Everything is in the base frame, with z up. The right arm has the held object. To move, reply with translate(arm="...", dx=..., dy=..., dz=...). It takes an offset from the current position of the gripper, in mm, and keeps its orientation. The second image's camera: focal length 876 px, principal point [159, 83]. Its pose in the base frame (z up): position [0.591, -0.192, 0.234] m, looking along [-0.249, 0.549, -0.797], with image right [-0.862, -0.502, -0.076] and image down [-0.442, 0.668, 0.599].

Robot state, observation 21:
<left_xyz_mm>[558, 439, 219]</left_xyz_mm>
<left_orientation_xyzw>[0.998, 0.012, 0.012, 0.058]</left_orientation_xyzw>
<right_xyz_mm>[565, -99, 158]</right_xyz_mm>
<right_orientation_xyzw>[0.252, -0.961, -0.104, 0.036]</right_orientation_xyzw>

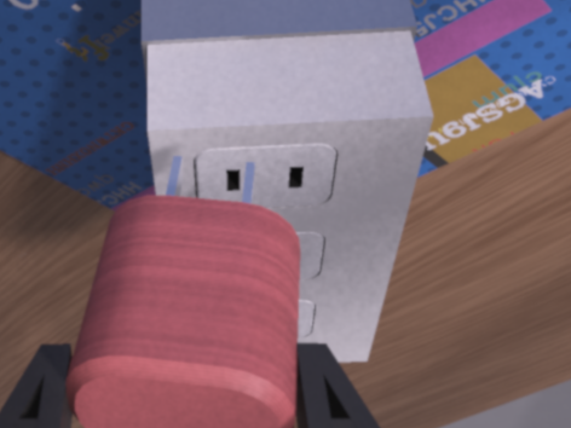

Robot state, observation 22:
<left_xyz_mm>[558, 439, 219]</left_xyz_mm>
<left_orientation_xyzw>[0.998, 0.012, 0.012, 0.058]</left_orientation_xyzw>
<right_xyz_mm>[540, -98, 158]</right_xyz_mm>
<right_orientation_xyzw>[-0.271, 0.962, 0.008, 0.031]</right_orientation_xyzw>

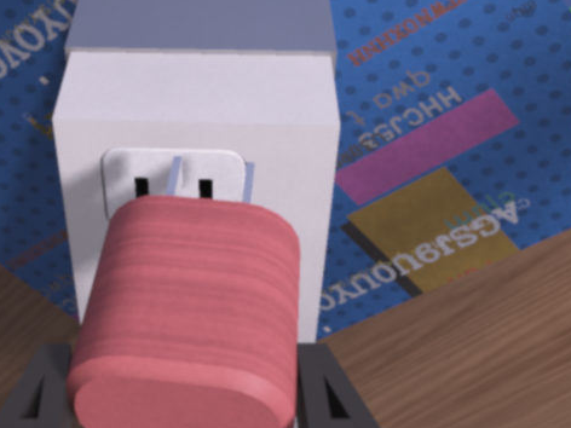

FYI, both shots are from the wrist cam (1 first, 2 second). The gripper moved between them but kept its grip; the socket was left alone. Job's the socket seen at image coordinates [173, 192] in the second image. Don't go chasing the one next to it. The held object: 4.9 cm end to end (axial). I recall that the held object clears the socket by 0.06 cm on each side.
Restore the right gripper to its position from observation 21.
translate(arm="right", dx=25, dy=-1, dz=0)

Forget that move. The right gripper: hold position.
translate(arm="right", dx=0, dy=0, dz=0)
